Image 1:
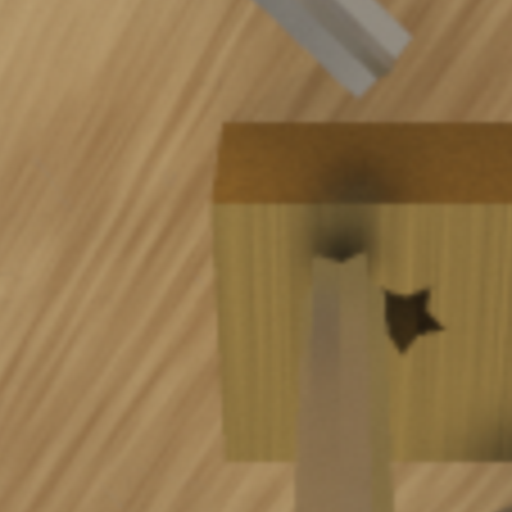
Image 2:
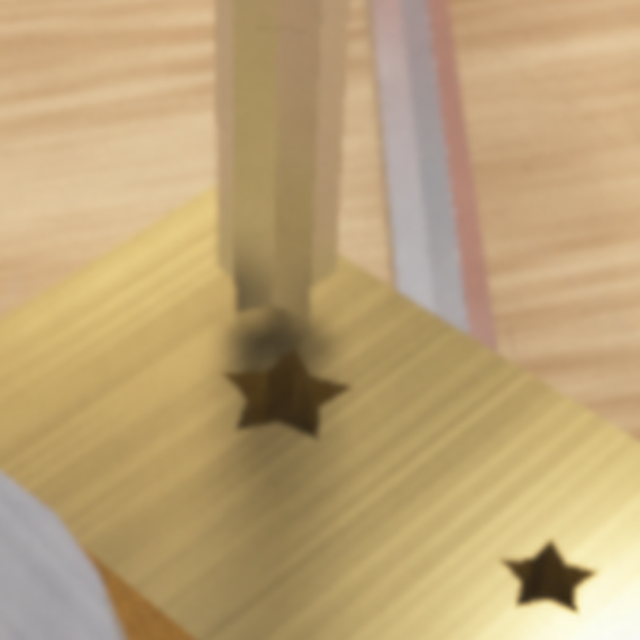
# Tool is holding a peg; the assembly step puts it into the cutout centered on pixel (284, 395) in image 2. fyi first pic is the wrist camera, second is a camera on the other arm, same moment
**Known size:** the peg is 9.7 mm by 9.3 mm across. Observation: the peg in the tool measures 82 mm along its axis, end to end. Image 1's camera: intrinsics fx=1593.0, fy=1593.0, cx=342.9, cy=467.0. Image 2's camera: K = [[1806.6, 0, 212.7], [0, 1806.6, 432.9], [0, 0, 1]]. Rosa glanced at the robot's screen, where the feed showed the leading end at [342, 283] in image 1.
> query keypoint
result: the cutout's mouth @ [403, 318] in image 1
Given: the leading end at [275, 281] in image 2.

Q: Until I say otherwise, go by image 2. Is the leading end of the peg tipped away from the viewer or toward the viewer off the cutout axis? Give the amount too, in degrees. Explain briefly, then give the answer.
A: Leading end at [275, 281]
20 mm back along its center line: [279, 75]
If it were straight, that would be at [279, 75]
The difference has a component of 0.0 px away from the viewer
At about 8.03 px/mm, that's 0.0 / 8.03 = 0.0 mm
Its rear end leans asin(0.0 / 20) = 0° that way
=> 0°
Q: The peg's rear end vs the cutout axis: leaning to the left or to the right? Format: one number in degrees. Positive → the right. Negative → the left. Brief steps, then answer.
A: Leading end at [275, 281]
20 mm back along its center line: [279, 75]
If it were straight, that would be at [279, 75]
The difference has a component of 0.0 px to the right
At about 13.72 px/mm, that's 0.0 / 13.72 = 0.0 mm
Its rear end leans asin(0.0 / 20) = 0° that way
=> 0
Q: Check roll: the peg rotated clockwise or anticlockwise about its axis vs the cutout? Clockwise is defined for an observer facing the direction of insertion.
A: Anticlockwise
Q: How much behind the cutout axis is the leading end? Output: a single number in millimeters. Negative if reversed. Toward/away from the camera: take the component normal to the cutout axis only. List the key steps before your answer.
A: Image 2: leading end at [275, 281], cutout at [284, 395]
Image 1: leading end at [342, 283], cutout at [403, 318]
Let g be the gap along the axis, d the offset away from image 2's camera, and s the offset to the right in image 2
s ≈ -0.9 mm
In image 2 it looks 9.1 mm out along the axis: 0.71 g + 0.71 d = 9.1
In image 1 it looks -4.4 mm out along the axis: 0.52 g - 0.66 d - 0.54 s = -4.4
Solving: g = 3.0 mm, d = 9.8 mm
=> +9.8
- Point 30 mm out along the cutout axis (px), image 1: [412, 464]
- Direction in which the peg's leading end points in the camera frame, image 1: [0.00, -0.59, 0.80]
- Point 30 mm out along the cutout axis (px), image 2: [292, 75]
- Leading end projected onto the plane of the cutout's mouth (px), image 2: [275, 310]
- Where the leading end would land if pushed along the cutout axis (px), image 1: [342, 270]
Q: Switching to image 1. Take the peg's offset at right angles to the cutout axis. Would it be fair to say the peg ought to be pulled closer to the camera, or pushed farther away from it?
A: pushed
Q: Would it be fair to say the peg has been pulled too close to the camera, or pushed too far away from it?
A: pulled
